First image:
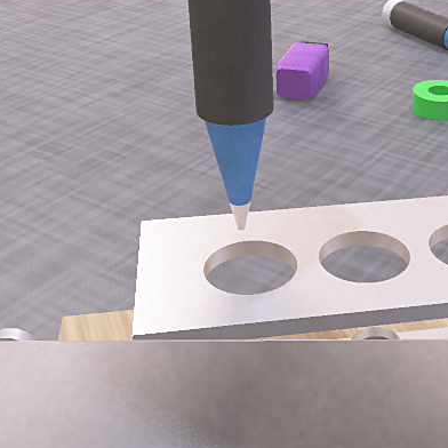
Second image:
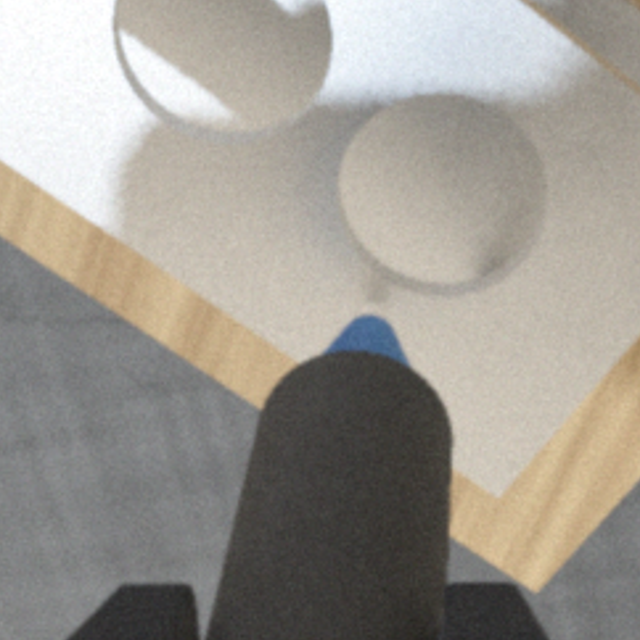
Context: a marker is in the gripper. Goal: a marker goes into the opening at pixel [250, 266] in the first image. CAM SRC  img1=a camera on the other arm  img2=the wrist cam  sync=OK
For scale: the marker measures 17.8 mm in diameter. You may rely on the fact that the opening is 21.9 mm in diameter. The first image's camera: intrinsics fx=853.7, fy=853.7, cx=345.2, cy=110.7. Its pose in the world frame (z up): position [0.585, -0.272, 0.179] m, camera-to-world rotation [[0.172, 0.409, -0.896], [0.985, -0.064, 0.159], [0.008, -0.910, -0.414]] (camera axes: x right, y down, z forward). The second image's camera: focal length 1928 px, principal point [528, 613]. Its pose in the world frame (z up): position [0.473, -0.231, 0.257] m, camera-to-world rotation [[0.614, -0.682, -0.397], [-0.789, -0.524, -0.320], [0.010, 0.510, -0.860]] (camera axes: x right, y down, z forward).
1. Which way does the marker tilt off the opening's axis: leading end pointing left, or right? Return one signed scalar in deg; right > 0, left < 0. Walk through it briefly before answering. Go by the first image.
Leading end at [241, 228]
50 mm back along its center line: [231, 37]
If it were straight, that would be at [231, 36]
The difference has a component of 0.4 px left
At about 4.54 px/mm, that's 0.4 / 4.54 = 0.1 mm
Its tail end leans asin(0.1 / 50) = 0° that way
Answer: 0
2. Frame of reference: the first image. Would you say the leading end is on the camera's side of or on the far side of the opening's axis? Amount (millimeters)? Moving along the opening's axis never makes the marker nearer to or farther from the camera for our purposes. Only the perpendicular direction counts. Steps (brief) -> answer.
The first image: leading end at [241, 228], opening at [250, 266]
The second image: leading end at [373, 309], opening at [442, 197]
Let g be the gap along the axis, d the offset away from the first image's camera, and s the offset to the right in the first image
s ≈ -1.8 mm
In the first image it looks 9.3 mm out along the axis: 0.82 g + 0.57 d = 9.3
In the second image it looks 12.3 mm out along the axis: 0.32 g + 0.79 d - 0.53 s = 12.3
Solving: g = 1.9 mm, d = 13.6 mm
Answer: 13.6 mm to the far side
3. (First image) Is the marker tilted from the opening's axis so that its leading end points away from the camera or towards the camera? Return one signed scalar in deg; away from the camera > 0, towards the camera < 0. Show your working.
Leading end at [241, 228]
50 mm back along its center line: [231, 37]
If it were straight, that would be at [231, 36]
The difference has a component of 0.9 px towards the camera
At about 1.5 px/mm, that's 0.9 / 1.5 = 0.6 mm
Its tail end leans asin(0.6 / 50) = 1° that way, so its leading end points away from the camera
Answer: +1
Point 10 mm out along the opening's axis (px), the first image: [249, 229]
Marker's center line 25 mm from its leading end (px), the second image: [360, 406]
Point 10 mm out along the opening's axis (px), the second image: [439, 230]
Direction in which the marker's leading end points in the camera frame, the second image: [-0.02, -0.50, 0.86]
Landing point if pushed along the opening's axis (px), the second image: [374, 303]
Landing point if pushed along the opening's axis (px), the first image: [241, 235]
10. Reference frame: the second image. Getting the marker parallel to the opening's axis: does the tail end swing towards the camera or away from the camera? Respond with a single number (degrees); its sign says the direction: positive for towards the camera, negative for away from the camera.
-1
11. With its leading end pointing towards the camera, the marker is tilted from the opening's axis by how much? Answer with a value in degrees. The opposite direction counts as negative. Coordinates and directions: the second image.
-1
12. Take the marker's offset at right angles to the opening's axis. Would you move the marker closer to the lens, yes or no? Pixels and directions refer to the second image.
Yes
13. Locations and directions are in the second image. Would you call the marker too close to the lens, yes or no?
No
